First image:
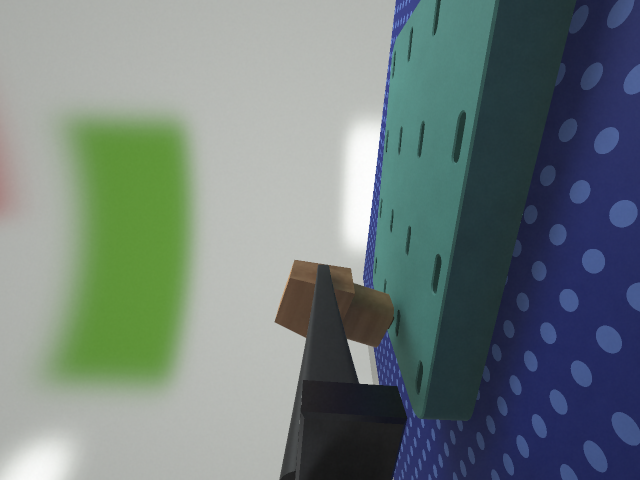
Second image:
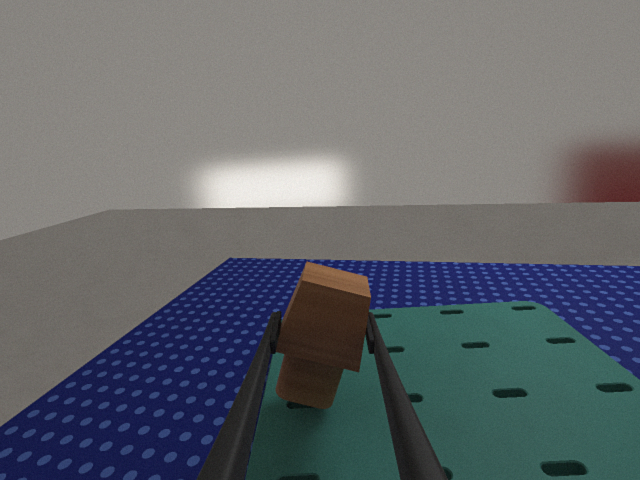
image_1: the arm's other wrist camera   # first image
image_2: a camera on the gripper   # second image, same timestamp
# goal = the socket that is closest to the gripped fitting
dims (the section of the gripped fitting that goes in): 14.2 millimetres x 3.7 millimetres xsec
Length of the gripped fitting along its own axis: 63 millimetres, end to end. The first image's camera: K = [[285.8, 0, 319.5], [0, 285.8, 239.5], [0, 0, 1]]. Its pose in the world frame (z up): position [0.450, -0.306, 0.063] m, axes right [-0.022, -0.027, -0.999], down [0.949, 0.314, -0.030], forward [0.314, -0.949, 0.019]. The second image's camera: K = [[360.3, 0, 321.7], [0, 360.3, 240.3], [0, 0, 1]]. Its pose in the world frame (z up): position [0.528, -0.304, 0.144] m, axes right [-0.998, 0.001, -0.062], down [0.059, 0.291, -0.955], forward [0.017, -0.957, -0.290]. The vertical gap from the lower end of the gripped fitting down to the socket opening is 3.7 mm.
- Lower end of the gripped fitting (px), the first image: (391, 322)
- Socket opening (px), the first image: (397, 323)
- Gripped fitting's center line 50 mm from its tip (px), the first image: (307, 296)
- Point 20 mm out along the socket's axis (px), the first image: (362, 322)
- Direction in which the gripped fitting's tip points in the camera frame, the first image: [0.95, 0.31, 0.09]
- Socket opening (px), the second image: (303, 403)
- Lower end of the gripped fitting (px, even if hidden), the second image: (302, 396)
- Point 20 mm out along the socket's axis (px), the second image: (299, 367)
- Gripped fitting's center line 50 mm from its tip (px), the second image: (329, 305)
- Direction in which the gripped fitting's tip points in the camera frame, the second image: [-0.25, 0.92, 0.30]
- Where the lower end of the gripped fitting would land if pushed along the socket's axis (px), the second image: (303, 403)
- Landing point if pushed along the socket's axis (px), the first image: (397, 323)
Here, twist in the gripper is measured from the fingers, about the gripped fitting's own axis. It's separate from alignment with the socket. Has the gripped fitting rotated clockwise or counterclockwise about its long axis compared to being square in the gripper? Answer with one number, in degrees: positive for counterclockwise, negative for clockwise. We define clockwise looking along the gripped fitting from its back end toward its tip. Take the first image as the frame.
-3
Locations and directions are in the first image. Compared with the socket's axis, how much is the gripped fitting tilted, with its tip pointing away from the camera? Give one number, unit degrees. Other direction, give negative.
11
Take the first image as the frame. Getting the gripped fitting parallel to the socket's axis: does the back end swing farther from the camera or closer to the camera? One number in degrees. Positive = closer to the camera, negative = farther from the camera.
-11
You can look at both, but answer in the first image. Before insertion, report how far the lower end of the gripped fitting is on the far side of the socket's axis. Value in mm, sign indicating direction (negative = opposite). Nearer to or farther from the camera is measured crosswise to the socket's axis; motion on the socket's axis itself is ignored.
0.0
